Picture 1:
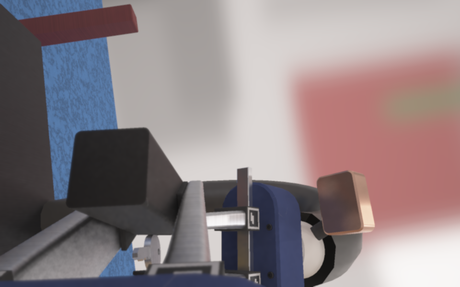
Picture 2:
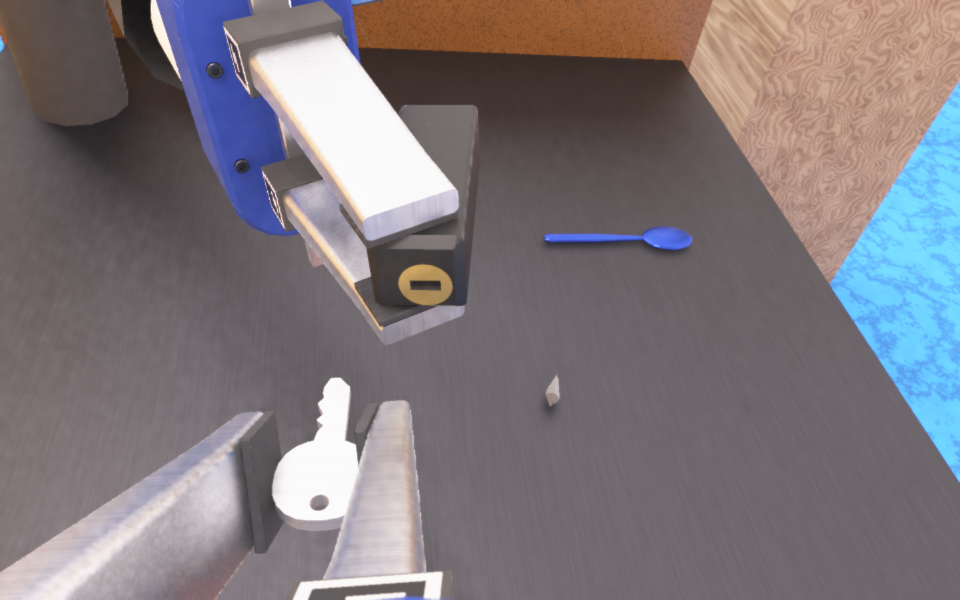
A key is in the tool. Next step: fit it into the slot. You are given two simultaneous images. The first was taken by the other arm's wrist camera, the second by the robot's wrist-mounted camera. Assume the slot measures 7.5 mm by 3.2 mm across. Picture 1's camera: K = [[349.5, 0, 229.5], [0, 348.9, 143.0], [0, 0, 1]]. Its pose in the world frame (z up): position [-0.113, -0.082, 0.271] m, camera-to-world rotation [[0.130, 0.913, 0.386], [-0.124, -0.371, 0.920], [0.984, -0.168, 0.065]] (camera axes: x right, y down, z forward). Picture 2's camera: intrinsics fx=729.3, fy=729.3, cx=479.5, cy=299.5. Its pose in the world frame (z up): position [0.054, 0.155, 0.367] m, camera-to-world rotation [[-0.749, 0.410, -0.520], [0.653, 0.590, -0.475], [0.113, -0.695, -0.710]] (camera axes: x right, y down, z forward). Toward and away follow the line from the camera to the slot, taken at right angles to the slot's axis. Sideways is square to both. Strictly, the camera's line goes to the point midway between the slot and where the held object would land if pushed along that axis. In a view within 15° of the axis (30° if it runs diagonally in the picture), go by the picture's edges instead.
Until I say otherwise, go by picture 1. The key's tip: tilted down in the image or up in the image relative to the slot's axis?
Down
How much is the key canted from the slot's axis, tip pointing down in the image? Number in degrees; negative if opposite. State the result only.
+7
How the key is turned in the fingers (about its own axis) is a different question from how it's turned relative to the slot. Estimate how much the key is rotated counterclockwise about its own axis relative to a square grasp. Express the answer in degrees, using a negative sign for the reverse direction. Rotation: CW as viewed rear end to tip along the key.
-6
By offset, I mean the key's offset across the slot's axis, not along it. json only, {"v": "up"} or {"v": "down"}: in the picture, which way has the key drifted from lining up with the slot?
{"v": "down"}
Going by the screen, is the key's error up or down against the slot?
The error is down on the screen.
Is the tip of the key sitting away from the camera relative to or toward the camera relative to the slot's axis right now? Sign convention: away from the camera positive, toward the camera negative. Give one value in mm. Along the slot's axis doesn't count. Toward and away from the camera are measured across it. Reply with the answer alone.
+4.0
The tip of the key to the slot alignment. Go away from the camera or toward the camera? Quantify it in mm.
Toward, 4.0 mm
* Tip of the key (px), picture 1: (134, 255)
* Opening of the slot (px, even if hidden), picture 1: (156, 204)
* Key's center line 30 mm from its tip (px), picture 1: (153, 252)
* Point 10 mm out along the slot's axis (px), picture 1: (161, 208)
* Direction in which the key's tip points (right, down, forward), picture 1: [-0.09, -0.25, -0.96]
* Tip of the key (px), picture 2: (336, 382)
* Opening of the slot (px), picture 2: (425, 285)
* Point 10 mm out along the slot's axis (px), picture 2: (421, 313)
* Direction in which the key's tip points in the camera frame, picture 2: [-0.06, -0.64, 0.77]
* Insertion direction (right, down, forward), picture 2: [0.05, -0.68, 0.74]
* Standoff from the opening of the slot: 18.7 mm
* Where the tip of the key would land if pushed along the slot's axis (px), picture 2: (350, 327)
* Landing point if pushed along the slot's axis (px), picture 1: (122, 252)
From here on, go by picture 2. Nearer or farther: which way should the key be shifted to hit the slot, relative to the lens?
Nearer
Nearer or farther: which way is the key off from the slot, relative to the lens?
Farther
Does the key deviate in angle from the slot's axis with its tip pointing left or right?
Left
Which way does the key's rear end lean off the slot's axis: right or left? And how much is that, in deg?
Right, 5°
